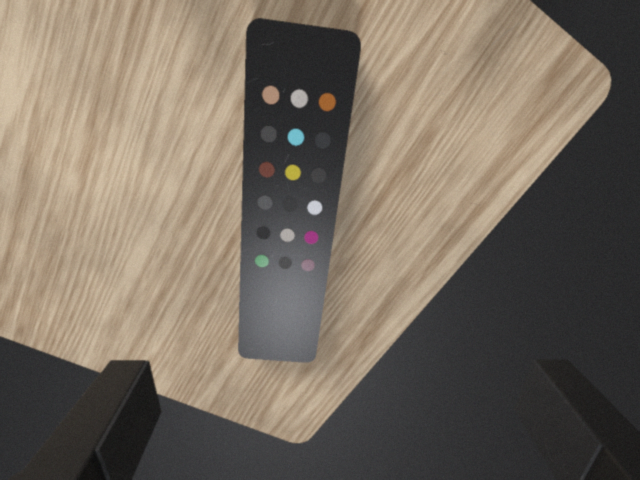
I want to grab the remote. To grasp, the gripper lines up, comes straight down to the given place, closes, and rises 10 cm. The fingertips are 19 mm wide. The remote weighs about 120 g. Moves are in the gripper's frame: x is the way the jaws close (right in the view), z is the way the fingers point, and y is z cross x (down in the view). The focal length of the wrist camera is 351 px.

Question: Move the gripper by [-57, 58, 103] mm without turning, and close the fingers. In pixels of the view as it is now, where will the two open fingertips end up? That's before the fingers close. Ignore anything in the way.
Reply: [144, 320] and [313, 320]

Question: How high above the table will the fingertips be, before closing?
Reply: 5 mm

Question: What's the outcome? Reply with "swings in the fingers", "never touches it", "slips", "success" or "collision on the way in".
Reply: collision on the way in

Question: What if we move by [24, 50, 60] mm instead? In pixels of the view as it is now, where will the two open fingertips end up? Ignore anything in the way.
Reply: [272, 362] and [477, 362]

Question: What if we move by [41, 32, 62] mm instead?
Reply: [306, 332] and [517, 332]

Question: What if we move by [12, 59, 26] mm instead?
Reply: [236, 440] and [479, 438]

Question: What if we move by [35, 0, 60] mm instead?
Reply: [294, 274] and [525, 276]
